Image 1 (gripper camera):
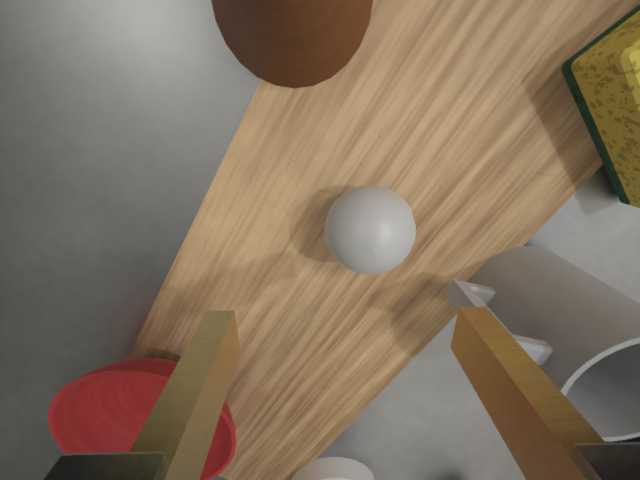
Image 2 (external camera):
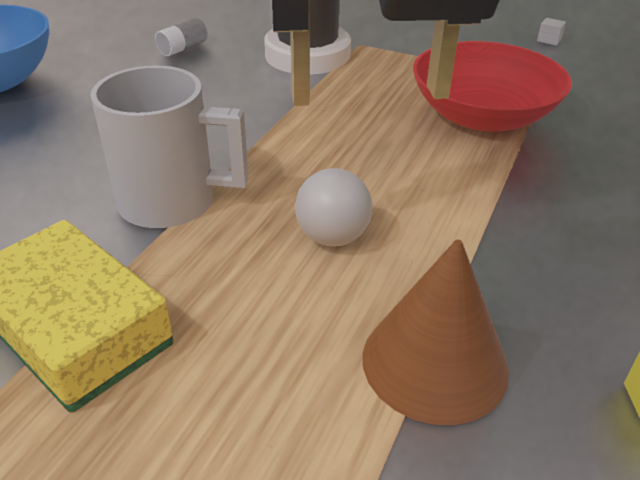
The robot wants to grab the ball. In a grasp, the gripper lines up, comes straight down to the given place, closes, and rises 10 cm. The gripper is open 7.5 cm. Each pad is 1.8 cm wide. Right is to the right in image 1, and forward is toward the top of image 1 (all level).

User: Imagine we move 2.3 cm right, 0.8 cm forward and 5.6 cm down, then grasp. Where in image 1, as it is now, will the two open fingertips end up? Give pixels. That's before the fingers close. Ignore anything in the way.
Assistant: (307, 243) and (452, 241)

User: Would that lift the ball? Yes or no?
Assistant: No
